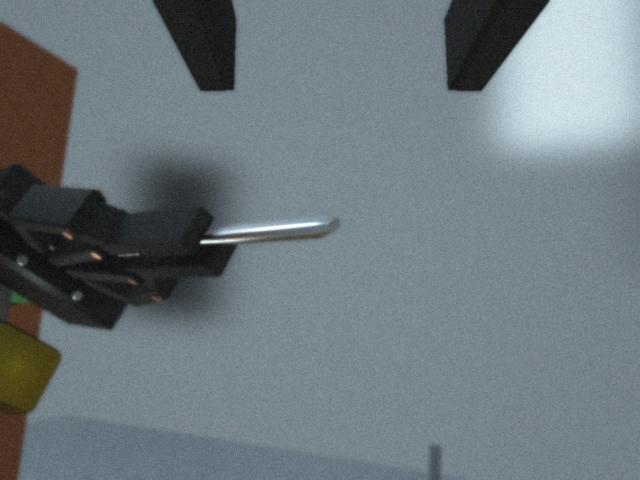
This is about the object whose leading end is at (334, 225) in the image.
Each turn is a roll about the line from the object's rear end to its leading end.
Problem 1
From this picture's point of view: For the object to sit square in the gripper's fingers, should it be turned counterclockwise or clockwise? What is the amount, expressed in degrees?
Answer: Counterclockwise, 26 degrees
